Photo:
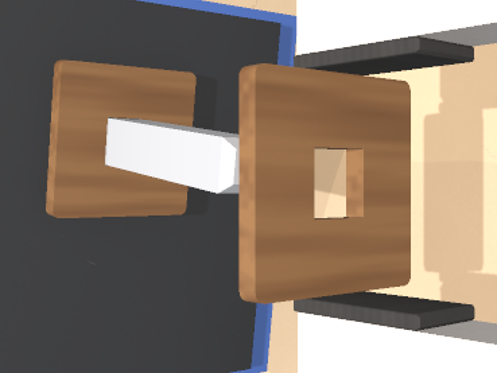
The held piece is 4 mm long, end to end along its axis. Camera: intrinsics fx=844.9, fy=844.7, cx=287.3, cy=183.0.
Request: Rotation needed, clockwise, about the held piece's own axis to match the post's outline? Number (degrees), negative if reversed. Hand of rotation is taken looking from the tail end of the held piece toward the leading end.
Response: 0
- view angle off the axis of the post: 38 deg
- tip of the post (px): (249, 167)
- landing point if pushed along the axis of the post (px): (223, 163)

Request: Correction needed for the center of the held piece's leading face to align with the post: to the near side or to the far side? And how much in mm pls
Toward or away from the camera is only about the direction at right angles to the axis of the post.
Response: 6.1 mm to the far side

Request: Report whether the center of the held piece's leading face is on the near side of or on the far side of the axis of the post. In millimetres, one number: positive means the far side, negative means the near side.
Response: -6.1
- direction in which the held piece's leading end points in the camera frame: [-0.68, 0.00, 0.74]

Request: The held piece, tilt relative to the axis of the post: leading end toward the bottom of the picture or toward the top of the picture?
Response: down

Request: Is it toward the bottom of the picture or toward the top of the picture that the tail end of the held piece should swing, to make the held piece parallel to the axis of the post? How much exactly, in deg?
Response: 8 deg down
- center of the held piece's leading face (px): (322, 183)
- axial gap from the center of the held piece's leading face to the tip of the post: 27.8 mm
